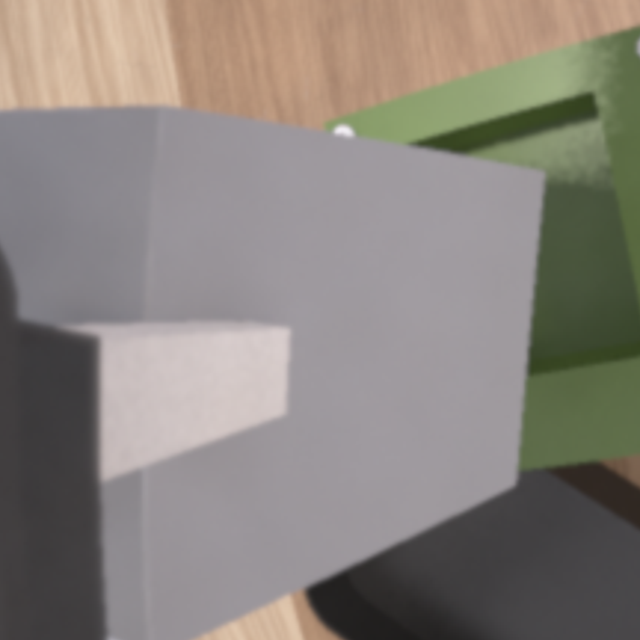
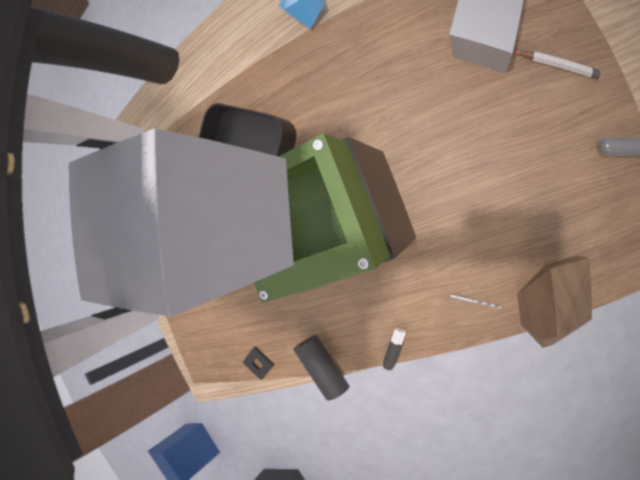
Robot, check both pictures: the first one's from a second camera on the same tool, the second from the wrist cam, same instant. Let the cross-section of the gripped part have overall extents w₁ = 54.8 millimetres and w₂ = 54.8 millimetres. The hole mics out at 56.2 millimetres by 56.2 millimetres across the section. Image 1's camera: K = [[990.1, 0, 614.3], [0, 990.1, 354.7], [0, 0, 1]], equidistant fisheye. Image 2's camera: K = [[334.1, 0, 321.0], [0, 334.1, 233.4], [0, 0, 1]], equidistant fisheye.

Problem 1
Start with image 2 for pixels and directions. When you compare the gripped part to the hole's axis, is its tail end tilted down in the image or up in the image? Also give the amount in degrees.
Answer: up, 2°
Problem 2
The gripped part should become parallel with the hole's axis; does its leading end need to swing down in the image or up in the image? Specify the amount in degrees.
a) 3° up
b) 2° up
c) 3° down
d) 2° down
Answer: b
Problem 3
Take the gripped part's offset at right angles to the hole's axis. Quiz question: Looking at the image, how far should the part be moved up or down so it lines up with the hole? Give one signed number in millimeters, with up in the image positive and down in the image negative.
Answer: -4 mm
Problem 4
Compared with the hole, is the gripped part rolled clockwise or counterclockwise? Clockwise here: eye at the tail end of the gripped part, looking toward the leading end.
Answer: clockwise
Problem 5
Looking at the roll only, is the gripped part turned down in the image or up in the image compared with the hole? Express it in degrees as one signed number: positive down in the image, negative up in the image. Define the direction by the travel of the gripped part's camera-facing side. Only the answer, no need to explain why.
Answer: 17
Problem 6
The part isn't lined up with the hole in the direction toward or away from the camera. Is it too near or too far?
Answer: Too far
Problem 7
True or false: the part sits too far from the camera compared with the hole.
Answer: True
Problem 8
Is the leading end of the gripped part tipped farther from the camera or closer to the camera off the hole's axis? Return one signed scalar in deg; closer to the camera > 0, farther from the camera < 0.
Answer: -5
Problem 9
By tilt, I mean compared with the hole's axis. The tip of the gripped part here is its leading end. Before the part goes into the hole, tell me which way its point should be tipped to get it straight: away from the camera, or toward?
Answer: Toward
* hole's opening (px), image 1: (501, 249)
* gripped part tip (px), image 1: (396, 311)
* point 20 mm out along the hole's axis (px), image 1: (459, 258)
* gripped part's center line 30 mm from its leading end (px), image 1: (295, 321)
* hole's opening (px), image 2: (292, 214)
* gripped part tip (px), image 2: (244, 215)
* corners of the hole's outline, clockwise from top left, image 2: (245, 191), (314, 155), (347, 242), (273, 269)
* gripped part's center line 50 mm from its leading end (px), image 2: (181, 220)
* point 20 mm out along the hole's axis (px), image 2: (275, 217)
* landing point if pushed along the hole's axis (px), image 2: (280, 210)
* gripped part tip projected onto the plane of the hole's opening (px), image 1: (485, 287)
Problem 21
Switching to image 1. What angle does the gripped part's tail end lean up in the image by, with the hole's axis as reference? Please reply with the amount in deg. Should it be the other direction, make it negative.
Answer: 5
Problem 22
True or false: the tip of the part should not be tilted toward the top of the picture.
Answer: False
